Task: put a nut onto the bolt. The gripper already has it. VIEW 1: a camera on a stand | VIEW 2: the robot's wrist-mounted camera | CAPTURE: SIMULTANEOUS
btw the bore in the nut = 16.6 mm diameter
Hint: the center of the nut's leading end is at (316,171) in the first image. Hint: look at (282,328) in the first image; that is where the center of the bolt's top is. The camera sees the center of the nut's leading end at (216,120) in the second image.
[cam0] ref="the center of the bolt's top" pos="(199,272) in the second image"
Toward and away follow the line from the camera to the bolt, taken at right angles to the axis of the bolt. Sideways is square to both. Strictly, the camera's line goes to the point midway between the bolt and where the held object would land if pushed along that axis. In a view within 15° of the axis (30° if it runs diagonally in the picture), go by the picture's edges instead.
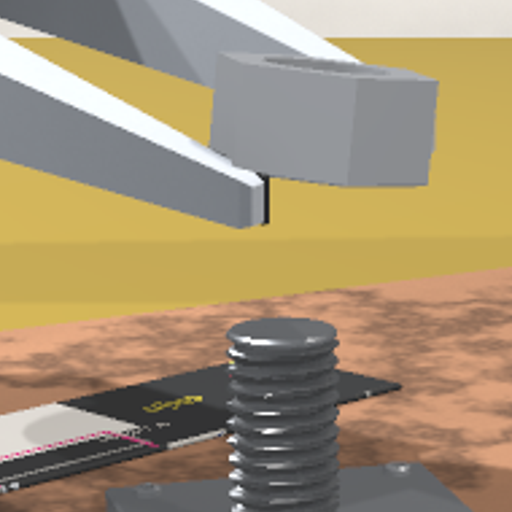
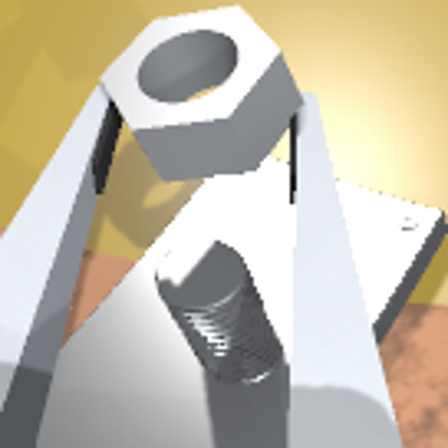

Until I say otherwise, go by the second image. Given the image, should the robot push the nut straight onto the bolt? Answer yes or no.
No. Tilt the nut's top 5 degrees right and 5 degrees towards the camera, pivoting on its leading end. Move the nut 12.7 mm left and 11.3 mm towards the camera. Then slide it straight on.
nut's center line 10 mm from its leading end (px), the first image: (324,94)
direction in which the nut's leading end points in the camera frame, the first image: [-0.11, 0.97, 0.22]
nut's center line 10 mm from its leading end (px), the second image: (195,80)
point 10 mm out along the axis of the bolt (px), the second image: (184,243)
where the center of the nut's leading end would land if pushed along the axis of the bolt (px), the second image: (248,202)
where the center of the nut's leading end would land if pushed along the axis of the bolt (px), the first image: (319,355)
